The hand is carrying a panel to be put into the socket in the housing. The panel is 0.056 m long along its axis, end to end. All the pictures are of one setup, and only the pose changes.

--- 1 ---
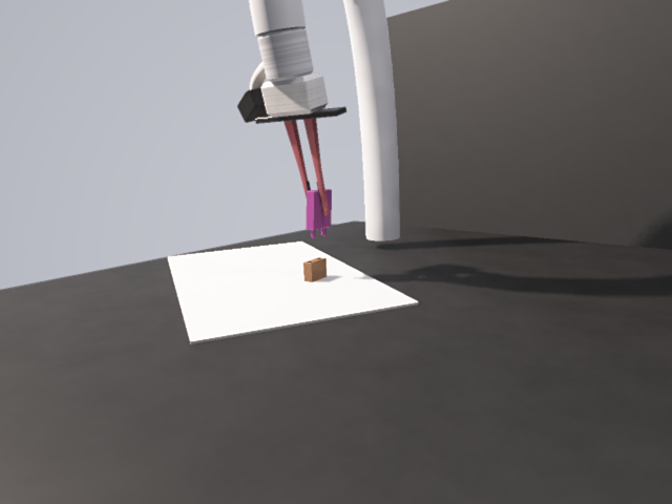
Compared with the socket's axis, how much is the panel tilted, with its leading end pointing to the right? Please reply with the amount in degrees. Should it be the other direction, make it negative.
-4
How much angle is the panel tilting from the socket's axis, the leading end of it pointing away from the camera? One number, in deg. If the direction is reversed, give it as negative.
3

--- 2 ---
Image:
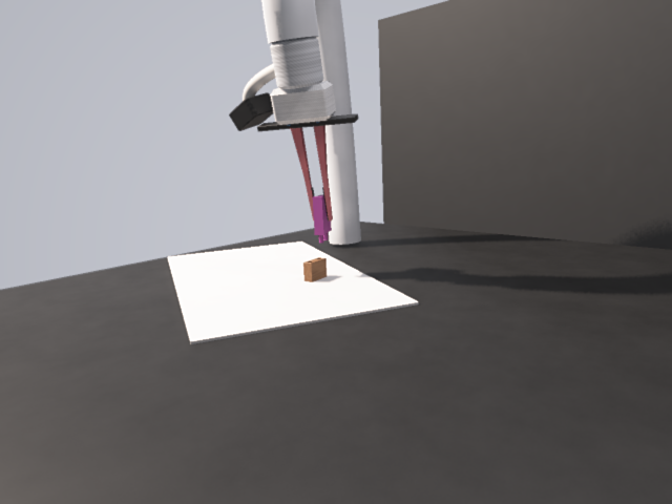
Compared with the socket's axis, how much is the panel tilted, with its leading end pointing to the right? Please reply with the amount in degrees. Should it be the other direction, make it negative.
0
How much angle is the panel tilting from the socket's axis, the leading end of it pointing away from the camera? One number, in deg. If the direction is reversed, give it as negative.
0

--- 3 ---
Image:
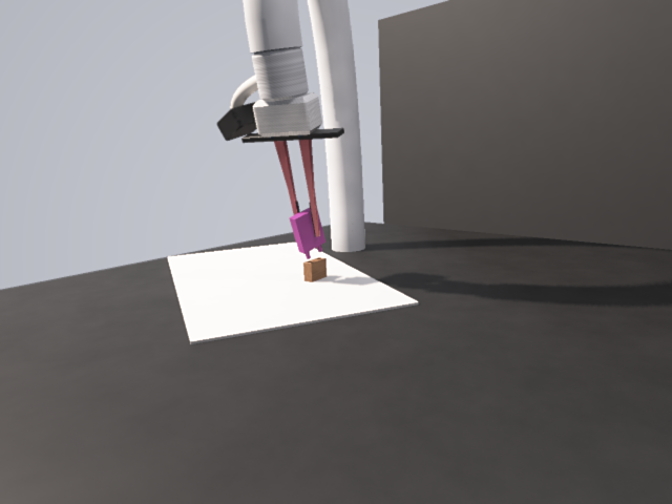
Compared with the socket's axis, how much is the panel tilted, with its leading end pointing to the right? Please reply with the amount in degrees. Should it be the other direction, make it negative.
11
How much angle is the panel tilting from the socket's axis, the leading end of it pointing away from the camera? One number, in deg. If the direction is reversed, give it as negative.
15

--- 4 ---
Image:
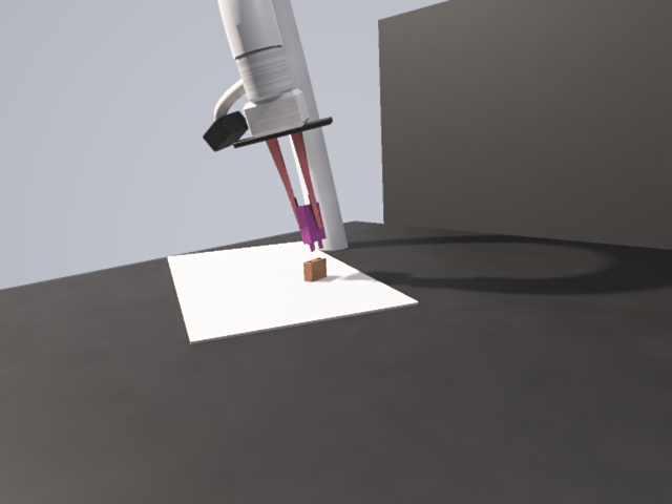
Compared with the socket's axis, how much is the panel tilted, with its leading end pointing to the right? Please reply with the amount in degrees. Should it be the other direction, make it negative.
9
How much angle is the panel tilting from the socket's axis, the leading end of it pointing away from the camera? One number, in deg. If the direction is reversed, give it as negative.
-6

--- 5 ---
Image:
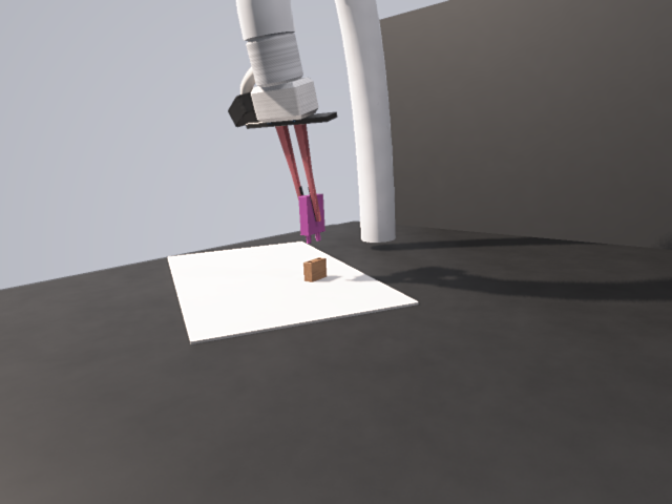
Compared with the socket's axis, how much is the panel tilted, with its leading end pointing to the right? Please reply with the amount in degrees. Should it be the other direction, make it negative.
0
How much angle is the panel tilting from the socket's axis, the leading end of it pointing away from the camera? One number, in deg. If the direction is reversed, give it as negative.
0

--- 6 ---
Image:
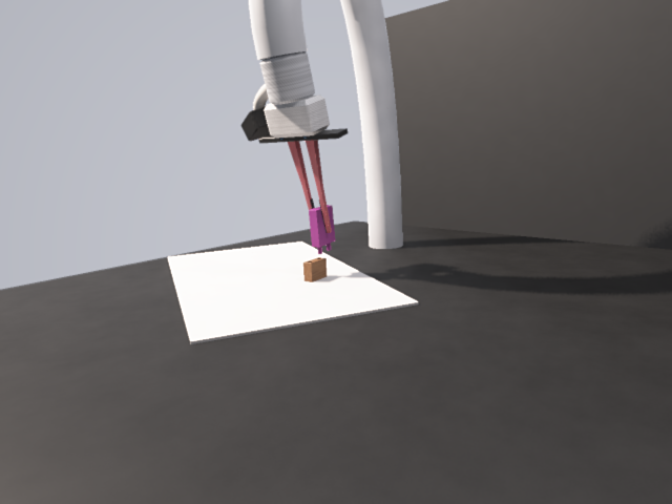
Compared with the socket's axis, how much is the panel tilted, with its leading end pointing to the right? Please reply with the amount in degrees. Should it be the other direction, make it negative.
2
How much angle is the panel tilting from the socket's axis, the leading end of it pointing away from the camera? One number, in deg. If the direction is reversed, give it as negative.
4

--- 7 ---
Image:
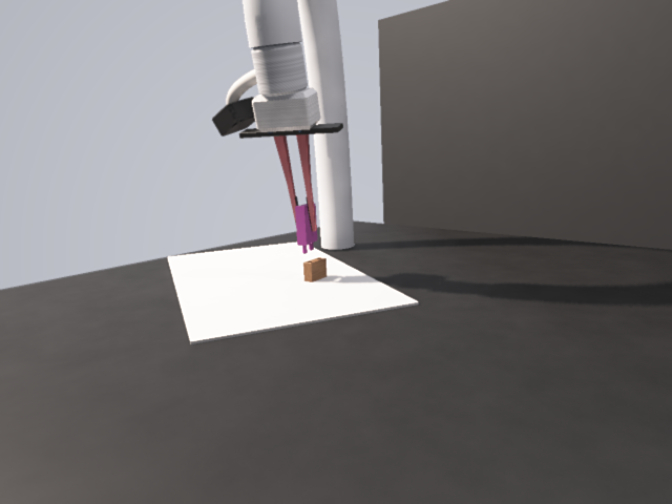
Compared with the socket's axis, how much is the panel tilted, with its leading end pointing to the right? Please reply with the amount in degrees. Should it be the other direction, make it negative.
0
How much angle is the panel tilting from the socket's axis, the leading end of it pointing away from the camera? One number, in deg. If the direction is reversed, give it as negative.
0

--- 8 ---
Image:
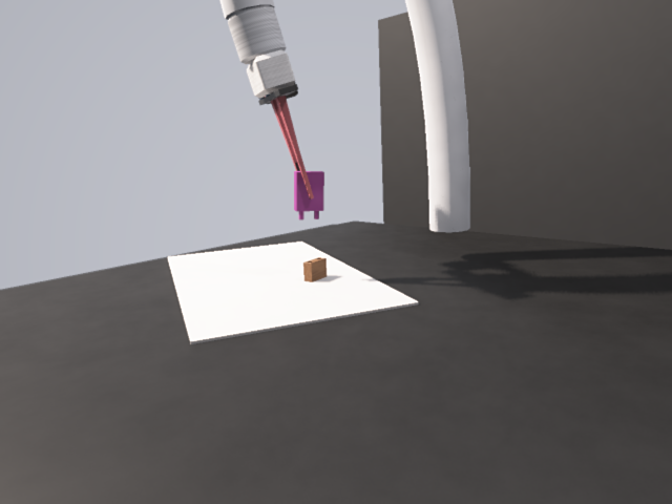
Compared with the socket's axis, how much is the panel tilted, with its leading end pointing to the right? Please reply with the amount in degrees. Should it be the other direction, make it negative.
-3
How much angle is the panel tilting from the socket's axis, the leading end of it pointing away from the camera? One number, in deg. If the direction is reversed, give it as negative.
3
